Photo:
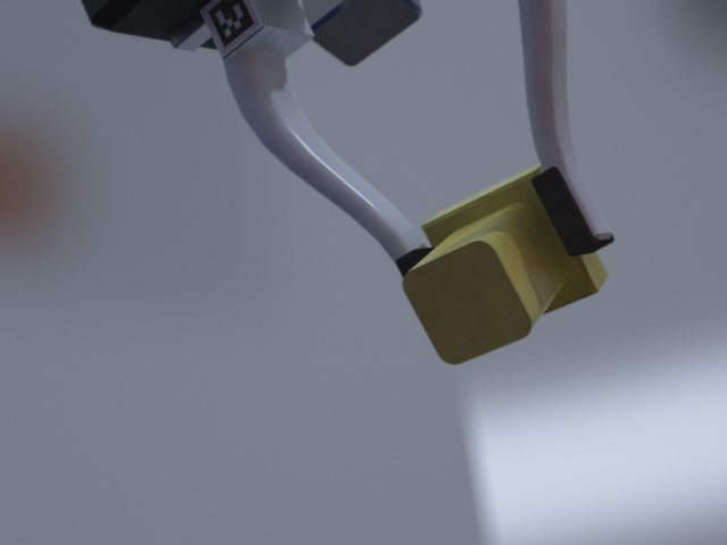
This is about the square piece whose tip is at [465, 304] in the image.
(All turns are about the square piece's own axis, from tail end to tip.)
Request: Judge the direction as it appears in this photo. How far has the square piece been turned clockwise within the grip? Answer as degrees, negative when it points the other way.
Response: 5
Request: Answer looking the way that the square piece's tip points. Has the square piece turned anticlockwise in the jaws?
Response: Yes
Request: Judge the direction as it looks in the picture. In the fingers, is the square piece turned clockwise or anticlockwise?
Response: Clockwise
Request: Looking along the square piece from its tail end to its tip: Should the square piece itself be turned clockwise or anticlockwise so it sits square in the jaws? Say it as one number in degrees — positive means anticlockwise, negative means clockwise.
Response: -5
